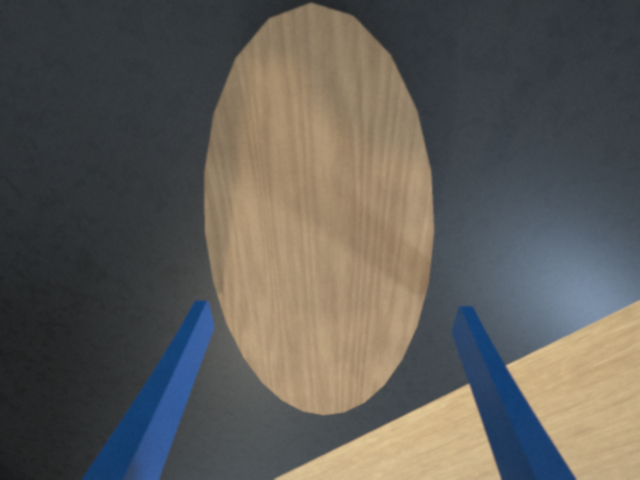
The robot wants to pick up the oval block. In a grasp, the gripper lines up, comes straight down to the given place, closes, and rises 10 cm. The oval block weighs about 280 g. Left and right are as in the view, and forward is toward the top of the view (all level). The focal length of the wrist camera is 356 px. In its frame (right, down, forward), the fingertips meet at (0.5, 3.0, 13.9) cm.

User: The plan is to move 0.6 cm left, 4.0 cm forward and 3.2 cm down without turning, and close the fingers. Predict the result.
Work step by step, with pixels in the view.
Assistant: Open fingertips: (204, 185) and (438, 187)
Their height above the table: 1.4 cm
Way in: clear.
The fingers overlap it by 2.3 cm from their tips.
Width at the pads: 8.2 cm
Once gripped, the pads press on it head-on.
Weight: about 280 g
Center of mass: (321, 254), 3.1 cm horizontally from the middle of where it's gripped
The pads can hold that.
Answer: It's held firmly, and lifts cleanly.

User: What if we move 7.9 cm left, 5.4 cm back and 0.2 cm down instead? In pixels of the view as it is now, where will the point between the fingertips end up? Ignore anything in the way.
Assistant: (167, 389)

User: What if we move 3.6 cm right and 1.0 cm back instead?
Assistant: (421, 337)
